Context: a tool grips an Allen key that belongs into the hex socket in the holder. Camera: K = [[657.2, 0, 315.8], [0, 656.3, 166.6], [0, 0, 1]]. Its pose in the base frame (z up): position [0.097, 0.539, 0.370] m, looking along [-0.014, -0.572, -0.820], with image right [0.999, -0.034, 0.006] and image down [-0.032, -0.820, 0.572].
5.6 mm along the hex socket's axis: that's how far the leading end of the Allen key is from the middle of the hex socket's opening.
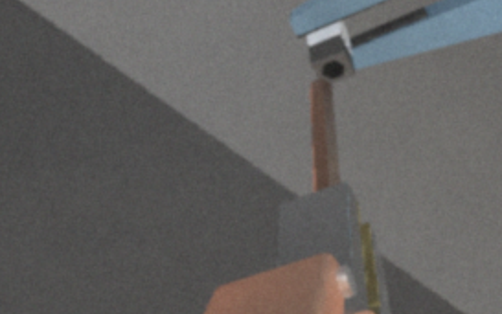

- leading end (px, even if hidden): (320, 87)
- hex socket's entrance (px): (333, 70)
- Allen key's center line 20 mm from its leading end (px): (323, 126)
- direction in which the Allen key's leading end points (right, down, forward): [-0.03, -0.62, 0.78]
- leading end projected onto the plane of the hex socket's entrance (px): (319, 75)

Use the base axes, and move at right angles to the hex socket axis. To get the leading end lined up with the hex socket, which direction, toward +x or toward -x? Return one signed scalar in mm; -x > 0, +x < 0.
-4.2

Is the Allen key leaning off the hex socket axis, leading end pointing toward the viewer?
no

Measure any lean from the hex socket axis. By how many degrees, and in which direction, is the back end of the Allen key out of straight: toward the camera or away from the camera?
8.1°, toward the camera

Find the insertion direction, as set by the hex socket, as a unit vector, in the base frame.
[-0.06, 0.20, -0.98]

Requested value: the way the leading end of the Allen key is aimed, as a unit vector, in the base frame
[-0.02, 0.06, -1.00]

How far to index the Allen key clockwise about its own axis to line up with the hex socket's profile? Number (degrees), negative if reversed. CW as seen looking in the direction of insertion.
0.0
